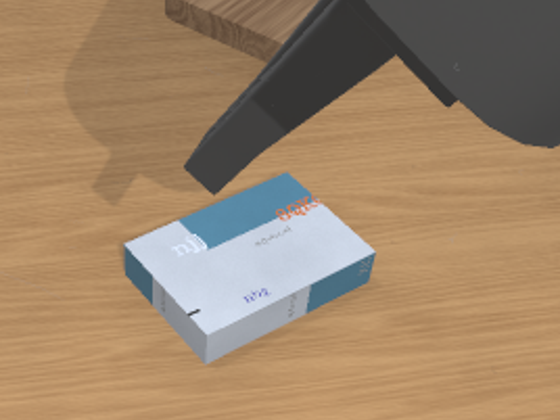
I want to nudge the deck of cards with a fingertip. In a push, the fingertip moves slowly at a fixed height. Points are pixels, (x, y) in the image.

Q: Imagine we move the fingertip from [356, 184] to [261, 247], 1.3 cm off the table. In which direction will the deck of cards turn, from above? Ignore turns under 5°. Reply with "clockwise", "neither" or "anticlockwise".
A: neither
